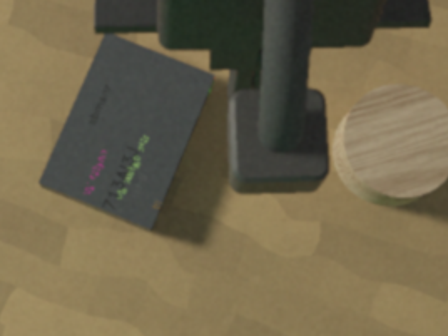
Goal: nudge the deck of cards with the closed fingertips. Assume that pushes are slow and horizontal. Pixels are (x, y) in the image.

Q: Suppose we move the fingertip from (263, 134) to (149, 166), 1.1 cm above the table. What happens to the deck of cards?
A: It slides, and turns clockwise by about 15° (seen from above).
